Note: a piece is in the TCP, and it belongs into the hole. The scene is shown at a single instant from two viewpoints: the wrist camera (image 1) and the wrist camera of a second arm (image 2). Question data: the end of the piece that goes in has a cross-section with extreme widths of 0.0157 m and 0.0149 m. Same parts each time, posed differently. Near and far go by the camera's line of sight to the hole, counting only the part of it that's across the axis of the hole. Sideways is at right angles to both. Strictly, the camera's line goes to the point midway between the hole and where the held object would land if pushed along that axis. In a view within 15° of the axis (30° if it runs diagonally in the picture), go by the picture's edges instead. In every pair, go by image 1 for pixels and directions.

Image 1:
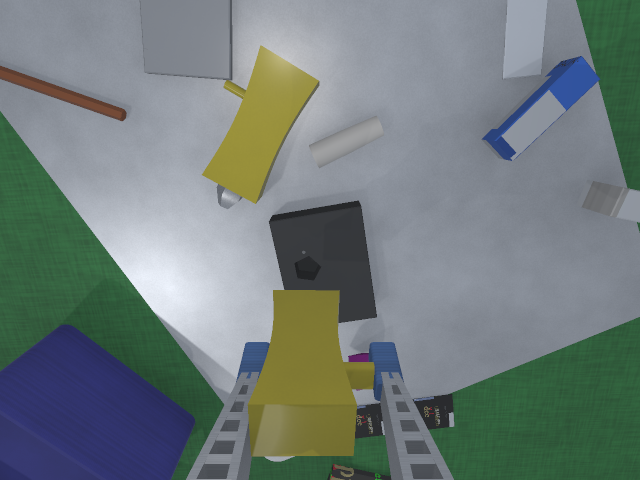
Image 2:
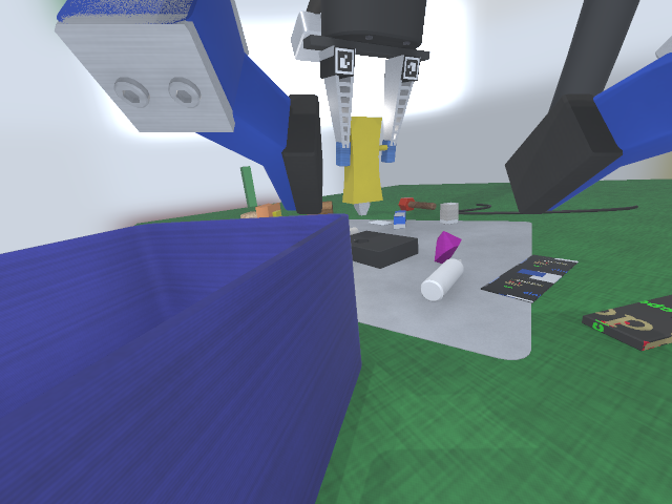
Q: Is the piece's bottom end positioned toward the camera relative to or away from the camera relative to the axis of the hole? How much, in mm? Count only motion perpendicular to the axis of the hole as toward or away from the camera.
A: away, 4.1 mm

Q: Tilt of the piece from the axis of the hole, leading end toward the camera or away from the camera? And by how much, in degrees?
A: toward, 2 degrees

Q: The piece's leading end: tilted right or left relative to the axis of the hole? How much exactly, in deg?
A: left, 2 degrees

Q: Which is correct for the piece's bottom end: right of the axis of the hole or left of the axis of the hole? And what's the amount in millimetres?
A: right, 1.3 mm
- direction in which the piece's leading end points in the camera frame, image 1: [-0.02, -0.34, 0.94]
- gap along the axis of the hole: 27.0 mm

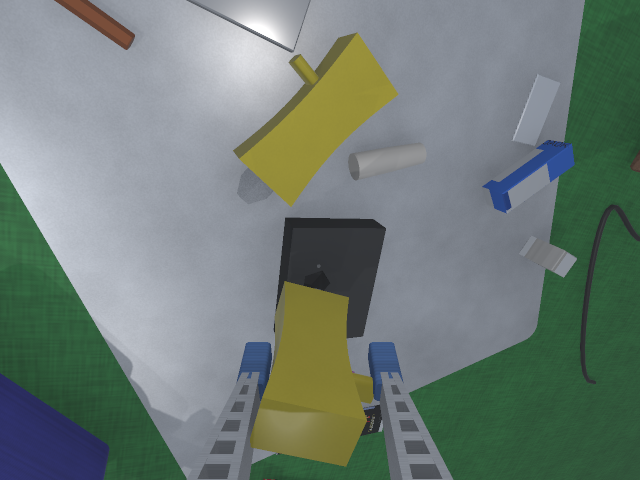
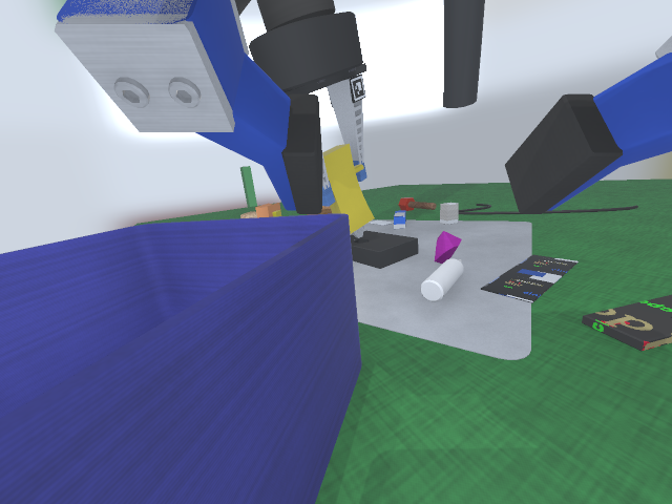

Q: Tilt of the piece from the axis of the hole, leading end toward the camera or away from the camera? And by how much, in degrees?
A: away, 11 degrees

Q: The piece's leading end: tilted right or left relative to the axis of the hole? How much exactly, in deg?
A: right, 16 degrees

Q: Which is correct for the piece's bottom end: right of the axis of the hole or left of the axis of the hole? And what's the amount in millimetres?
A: left, 4.7 mm
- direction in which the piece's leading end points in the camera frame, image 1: [0.00, -0.37, 0.93]
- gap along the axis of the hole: 6.2 mm

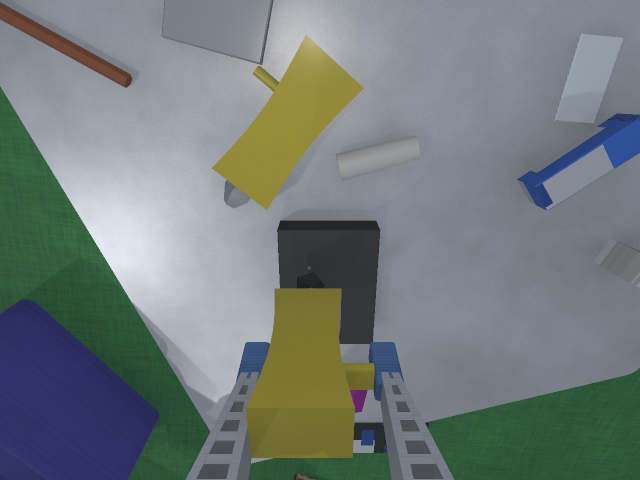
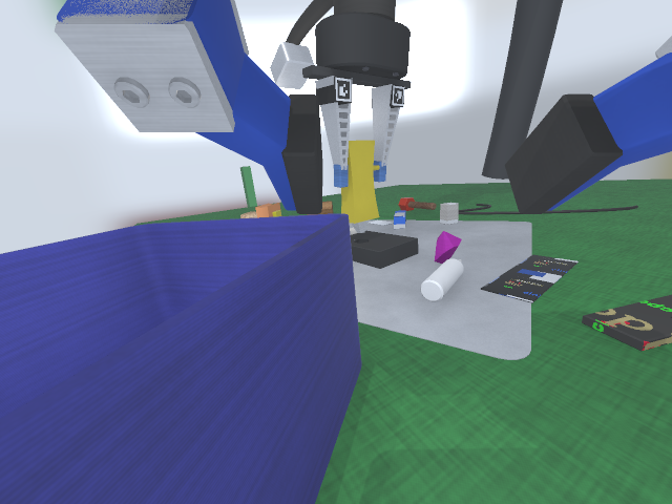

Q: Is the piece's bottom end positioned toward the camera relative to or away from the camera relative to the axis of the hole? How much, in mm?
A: 0.0 mm

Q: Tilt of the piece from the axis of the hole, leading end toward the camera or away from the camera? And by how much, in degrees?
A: 0 degrees

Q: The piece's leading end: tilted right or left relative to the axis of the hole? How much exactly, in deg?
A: 0 degrees

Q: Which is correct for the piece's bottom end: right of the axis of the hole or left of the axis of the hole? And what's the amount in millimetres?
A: 0.0 mm
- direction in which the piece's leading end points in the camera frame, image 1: [0.00, -0.37, 0.93]
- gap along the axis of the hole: 9.1 mm
